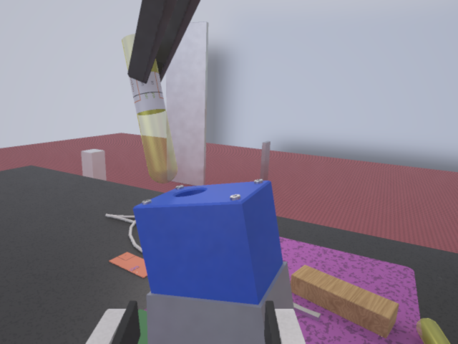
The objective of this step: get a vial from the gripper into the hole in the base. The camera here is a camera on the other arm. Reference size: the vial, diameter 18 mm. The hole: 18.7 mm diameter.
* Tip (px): (165, 182)
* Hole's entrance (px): (190, 192)
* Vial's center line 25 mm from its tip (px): (157, 143)
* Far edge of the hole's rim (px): (189, 189)
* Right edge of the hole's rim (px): (205, 188)
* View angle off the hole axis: 79.2°
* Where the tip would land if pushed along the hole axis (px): (167, 191)
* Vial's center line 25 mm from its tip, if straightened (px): (158, 143)
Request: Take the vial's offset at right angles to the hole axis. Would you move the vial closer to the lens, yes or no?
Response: Yes
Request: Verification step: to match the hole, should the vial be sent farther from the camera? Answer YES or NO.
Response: NO
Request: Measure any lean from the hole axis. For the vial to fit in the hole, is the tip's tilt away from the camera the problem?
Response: No
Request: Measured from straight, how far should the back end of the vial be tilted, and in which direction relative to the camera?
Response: 5.1°, toward the camera
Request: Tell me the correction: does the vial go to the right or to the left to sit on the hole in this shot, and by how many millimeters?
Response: To the right, 13.2 millimeters
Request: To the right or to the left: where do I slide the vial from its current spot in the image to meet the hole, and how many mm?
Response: To the right, 13.2 mm
